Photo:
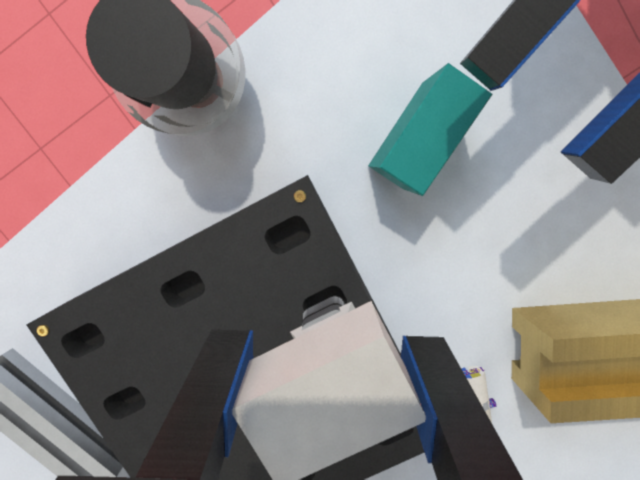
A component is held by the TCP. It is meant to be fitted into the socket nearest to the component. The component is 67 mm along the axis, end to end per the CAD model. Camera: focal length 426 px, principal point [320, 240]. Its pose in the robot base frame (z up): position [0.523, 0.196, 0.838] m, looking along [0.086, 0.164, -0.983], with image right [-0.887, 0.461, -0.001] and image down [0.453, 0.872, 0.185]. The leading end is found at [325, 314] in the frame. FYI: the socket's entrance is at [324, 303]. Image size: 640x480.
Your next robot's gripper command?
It's lined up and straight, so guide it straight in.
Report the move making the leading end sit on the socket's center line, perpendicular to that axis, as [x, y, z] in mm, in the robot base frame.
[-0.1, -0.4, 0.0]
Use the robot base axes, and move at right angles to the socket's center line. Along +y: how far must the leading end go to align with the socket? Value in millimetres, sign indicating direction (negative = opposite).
-0.4
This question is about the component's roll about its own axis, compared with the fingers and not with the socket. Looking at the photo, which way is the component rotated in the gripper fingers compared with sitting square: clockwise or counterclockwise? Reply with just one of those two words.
counterclockwise
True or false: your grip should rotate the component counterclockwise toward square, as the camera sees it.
False
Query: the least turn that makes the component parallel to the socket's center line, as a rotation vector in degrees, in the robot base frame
[0, 0, 0]
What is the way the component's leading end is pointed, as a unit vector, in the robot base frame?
[0.00, 0.00, -1.00]
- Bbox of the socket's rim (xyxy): [302, 285, 347, 321]
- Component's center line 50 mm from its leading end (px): [327, 379]
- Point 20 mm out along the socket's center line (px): [325, 322]
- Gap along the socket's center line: 10.8 mm
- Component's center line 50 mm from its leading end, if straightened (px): [327, 379]
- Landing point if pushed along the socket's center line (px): [325, 304]
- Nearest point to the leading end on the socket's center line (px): [325, 313]
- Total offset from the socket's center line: 0.4 mm
